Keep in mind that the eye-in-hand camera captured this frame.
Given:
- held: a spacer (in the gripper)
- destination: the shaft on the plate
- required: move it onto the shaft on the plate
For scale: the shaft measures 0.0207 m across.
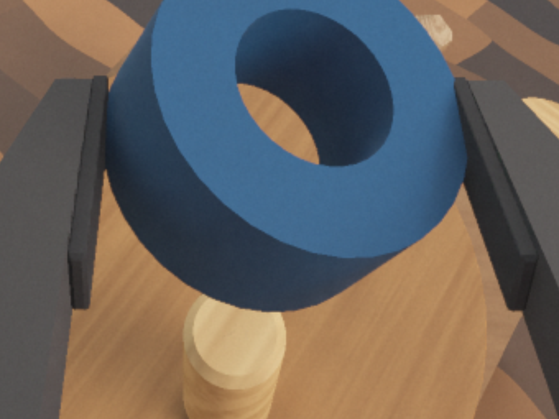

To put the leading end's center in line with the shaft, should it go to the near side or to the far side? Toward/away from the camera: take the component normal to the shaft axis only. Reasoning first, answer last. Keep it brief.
Leading end at (249, 153), shaft at (235, 331)
Gap along the axis ≈ 77.3 mm
Pushed straight on, it lands at (229, 338)
Its miss has a component of 7.5 px to the near side
Scale that way ≈ 5.18 px/mm
Offset = 7.5 / 5.18 = 1.4 mm
Final answer: Far side

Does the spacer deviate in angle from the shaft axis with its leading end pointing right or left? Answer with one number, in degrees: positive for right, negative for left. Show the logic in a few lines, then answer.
Leading end at (249, 153)
20 mm back along its center line: (314, 84)
If it were straight, that would be at (258, 75)
The difference has a component of 57.9 px right
At about 8.28 px/mm, that's 57.9 / 8.28 = 7.0 mm
Its tail end leans asin(7.0 / 20) = 20° that way, so its leading end points left
Final answer: -20

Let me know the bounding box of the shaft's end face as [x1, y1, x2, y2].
[193, 289, 276, 375]

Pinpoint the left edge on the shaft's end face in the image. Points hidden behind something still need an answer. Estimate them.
(193, 325)

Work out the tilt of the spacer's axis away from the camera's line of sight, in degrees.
35
